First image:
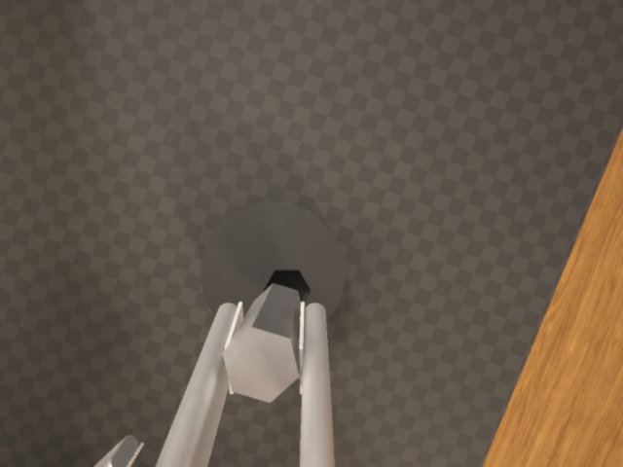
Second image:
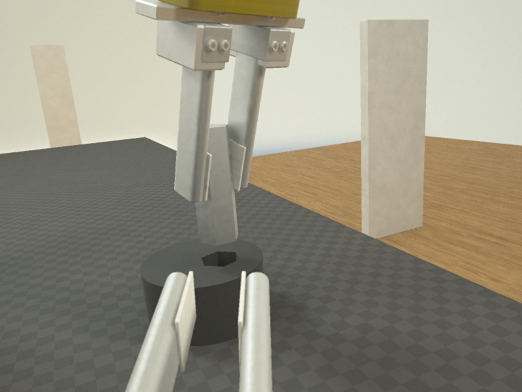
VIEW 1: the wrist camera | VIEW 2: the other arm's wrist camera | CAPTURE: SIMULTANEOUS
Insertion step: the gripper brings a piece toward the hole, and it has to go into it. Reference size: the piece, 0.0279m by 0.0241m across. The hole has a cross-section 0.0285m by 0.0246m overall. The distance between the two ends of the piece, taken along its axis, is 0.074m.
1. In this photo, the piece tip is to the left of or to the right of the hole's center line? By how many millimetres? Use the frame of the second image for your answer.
right, 1 mm
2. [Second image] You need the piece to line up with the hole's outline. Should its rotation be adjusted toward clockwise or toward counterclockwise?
It should be adjusted toward counterclockwise.
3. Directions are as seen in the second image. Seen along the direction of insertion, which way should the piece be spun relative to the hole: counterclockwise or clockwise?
It should be spun counterclockwise.
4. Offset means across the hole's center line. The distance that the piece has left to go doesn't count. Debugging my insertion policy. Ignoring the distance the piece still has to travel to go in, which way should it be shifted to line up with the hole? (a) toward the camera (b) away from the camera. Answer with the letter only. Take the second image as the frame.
b
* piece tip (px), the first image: (279, 307)
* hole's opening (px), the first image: (287, 290)
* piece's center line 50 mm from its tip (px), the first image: (268, 340)
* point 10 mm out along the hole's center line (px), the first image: (286, 294)
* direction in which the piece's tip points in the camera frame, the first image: [0.00, -0.07, 1.00]
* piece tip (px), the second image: (219, 237)
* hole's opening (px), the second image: (220, 258)
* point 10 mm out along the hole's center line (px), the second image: (219, 245)
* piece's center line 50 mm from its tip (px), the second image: (211, 164)
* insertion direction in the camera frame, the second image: [0.07, 0.96, 0.26]
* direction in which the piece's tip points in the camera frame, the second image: [0.07, 0.96, 0.26]
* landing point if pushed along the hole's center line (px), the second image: (221, 262)
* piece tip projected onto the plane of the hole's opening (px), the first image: (281, 299)
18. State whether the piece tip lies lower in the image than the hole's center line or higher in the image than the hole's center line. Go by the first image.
lower
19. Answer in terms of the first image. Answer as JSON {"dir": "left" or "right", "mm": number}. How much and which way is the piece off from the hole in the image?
{"dir": "left", "mm": 3}
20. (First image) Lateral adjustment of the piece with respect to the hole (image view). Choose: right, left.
Right
